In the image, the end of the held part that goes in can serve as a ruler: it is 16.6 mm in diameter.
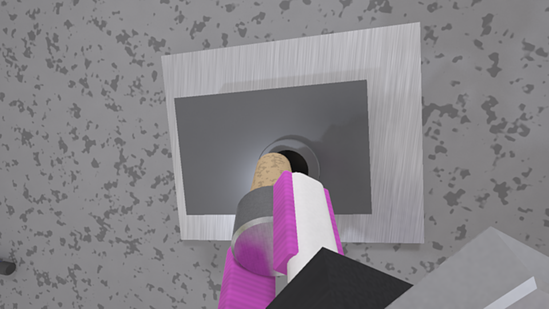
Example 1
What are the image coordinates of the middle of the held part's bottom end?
(273, 167)
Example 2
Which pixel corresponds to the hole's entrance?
(287, 170)
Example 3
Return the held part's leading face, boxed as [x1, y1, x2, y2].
[256, 152, 290, 181]
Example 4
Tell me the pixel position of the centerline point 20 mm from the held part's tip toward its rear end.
(273, 200)
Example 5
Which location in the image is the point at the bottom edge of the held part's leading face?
(273, 181)
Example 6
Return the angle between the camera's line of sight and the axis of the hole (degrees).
14.0
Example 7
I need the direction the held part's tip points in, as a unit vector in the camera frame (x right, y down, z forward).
[0.00, -0.51, 0.86]
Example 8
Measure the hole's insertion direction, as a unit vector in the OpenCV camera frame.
[0.21, -0.12, 0.97]
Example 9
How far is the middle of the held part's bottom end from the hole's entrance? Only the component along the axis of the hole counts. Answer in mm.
Unclear when looking along the axis: roughly 3 to 17 mm. A look from the side would settle it.
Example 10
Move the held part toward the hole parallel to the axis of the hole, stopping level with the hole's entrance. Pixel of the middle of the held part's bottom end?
(276, 164)
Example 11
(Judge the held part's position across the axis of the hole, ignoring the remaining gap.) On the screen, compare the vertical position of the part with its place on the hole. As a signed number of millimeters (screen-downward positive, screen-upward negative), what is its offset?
-2.4 mm
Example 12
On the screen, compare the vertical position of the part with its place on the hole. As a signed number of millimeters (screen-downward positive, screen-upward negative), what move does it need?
+2.4 mm
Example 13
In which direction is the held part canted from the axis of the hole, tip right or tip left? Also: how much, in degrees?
11.1° left
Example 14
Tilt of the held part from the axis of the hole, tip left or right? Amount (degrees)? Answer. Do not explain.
11.1° left
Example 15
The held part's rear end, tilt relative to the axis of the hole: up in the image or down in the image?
down
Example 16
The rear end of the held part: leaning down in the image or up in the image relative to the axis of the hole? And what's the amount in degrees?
23.7° down
